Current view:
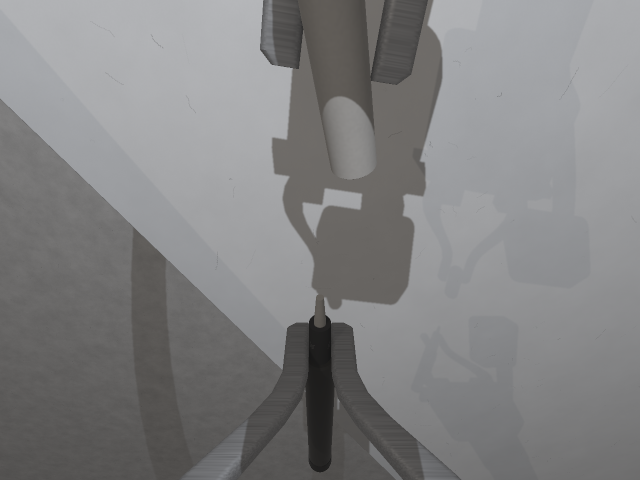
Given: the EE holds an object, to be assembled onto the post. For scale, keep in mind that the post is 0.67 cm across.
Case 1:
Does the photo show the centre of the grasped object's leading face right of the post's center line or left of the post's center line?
right

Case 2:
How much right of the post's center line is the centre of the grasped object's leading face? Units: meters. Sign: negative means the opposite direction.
0.0068

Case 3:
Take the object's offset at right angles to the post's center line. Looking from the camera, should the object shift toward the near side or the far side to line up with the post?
Near side

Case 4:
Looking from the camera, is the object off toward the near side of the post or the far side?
Far side

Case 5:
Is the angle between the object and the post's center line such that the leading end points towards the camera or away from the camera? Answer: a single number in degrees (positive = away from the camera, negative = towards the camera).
10.5

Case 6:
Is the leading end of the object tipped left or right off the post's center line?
right

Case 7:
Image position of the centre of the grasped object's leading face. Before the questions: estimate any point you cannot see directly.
[353, 164]

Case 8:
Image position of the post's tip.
[319, 297]

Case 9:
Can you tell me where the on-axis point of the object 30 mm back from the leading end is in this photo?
[333, 14]

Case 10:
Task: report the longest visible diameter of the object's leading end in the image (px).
46 px

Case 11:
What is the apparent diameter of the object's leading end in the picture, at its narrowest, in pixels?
29 px

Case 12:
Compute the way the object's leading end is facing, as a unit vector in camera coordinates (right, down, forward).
[0.18, 0.63, 0.75]

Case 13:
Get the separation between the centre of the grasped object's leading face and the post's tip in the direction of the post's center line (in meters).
0.0311 m

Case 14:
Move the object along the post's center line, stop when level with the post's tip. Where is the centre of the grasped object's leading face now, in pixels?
[346, 266]

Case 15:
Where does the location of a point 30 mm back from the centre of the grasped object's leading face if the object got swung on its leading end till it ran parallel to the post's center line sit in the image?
[364, 3]

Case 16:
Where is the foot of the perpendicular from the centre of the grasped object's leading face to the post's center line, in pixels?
[319, 192]

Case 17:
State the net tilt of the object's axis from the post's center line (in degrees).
14.2 degrees
